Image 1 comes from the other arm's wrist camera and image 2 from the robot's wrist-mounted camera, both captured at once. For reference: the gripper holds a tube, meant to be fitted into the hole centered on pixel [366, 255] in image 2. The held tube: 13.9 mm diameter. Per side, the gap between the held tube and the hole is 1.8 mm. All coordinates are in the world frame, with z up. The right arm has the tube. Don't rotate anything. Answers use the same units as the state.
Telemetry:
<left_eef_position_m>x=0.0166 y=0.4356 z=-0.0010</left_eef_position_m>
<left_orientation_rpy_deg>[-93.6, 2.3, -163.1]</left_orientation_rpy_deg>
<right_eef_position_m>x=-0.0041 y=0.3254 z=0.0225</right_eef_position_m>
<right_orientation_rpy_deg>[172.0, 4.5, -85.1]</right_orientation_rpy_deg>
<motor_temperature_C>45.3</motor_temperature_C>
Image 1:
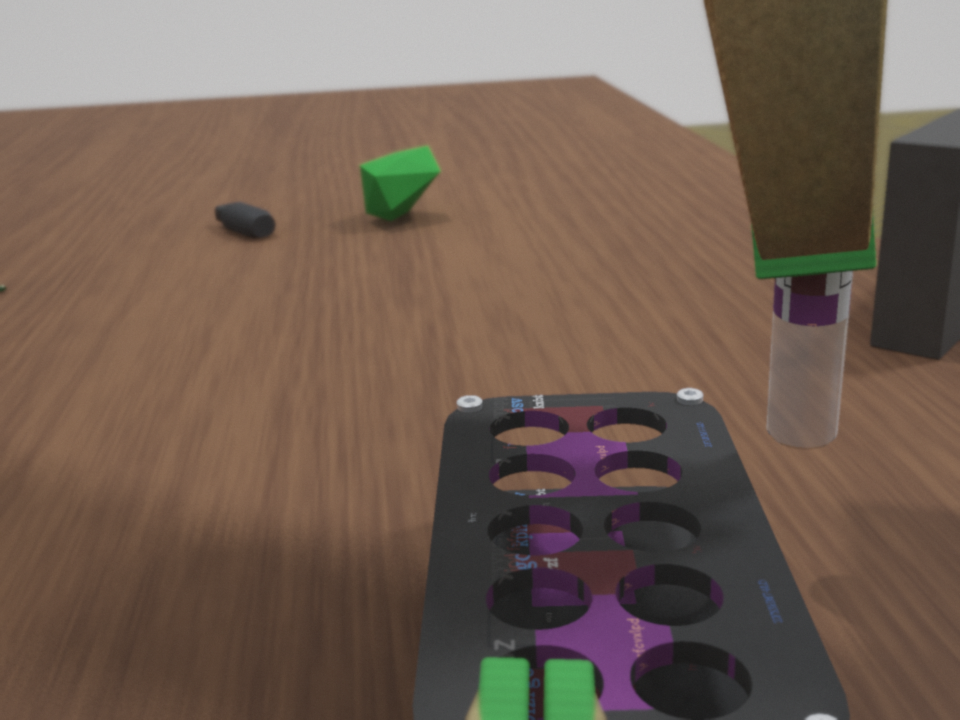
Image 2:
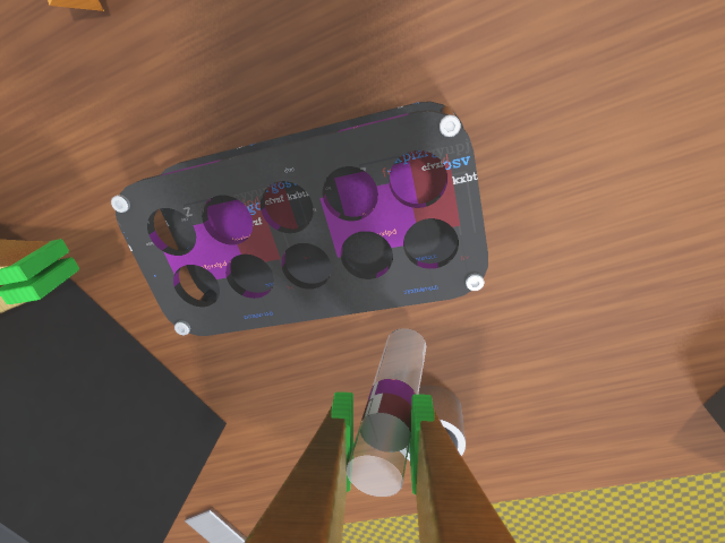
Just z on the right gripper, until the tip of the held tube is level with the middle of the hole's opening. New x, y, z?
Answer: x=-0.0041 y=0.3254 z=0.0187
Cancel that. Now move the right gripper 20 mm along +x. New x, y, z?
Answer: x=0.0159 y=0.3254 z=0.0225
